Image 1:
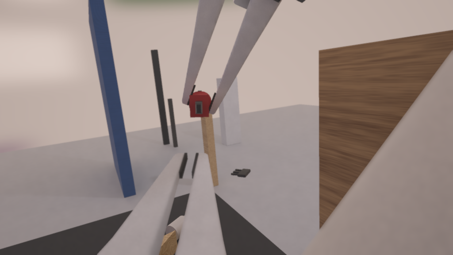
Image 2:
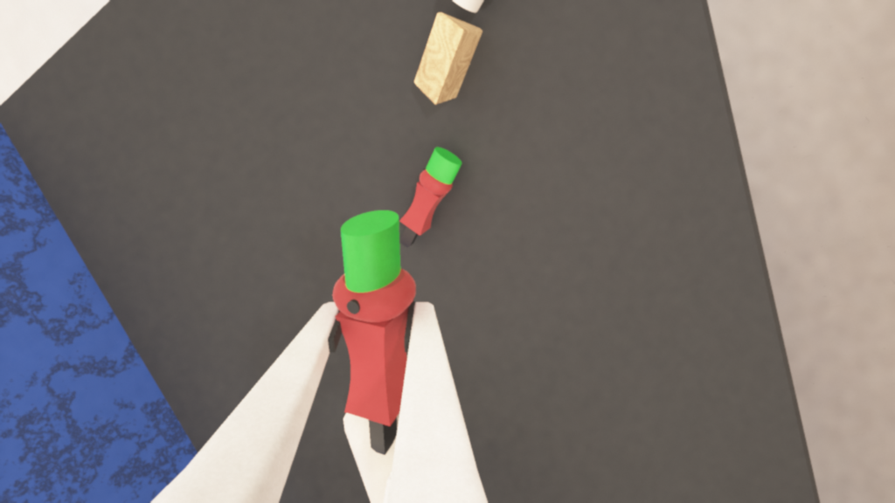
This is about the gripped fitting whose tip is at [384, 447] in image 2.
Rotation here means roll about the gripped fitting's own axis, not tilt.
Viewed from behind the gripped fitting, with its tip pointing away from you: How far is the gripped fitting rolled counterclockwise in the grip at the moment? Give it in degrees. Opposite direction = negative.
-22

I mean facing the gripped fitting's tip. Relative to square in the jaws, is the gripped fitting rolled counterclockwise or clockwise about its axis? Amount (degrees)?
Counterclockwise, 22 degrees

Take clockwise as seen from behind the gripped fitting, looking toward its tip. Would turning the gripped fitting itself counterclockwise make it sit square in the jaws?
Yes

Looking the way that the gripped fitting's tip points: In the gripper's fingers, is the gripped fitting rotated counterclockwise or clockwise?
Clockwise
